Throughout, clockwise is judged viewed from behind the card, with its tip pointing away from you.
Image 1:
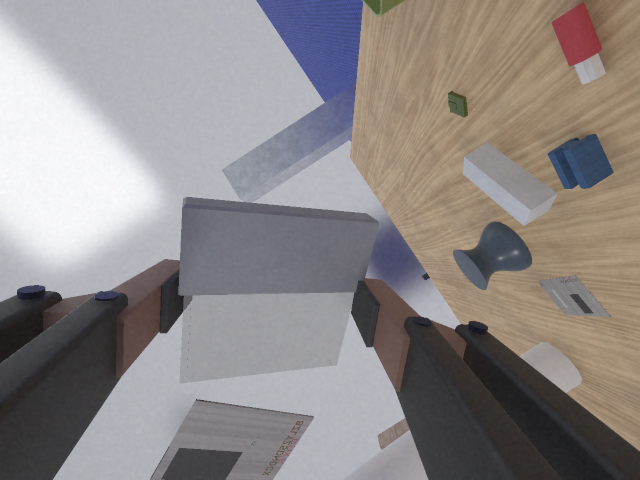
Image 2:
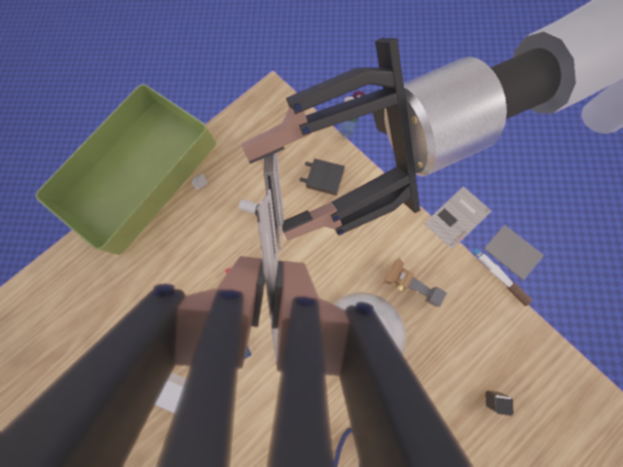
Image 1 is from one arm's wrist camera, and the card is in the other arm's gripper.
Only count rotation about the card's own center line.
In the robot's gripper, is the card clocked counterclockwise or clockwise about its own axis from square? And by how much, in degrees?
Counterclockwise, 13 degrees
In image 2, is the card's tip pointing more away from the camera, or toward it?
Away
